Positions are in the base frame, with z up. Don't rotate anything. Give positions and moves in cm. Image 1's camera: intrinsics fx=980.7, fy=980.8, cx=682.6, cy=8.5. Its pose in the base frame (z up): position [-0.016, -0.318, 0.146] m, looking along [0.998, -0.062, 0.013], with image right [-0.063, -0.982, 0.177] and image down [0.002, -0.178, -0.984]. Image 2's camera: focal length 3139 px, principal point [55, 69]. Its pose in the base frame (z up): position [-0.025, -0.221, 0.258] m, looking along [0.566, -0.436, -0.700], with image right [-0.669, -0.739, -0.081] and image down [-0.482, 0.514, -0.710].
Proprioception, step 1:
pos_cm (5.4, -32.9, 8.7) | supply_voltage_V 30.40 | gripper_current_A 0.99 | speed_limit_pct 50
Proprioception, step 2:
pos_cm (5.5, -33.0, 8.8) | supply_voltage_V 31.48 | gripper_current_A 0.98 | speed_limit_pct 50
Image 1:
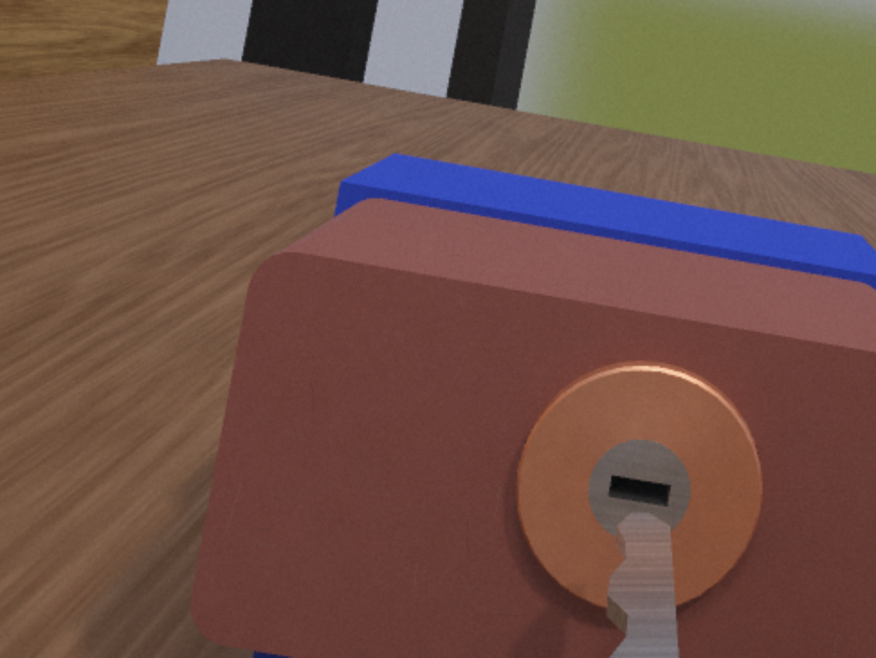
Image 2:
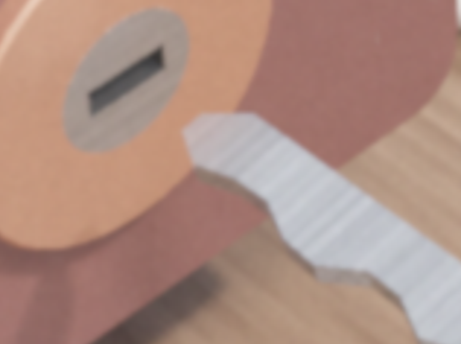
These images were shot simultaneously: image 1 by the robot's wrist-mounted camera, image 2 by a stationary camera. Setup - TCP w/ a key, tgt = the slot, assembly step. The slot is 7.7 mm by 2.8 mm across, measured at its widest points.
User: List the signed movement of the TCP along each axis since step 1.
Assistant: (0.1, -0.1, 0.1)

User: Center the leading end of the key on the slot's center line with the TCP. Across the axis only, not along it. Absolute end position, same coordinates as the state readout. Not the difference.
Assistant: (5.5, -33.0, 8.8)
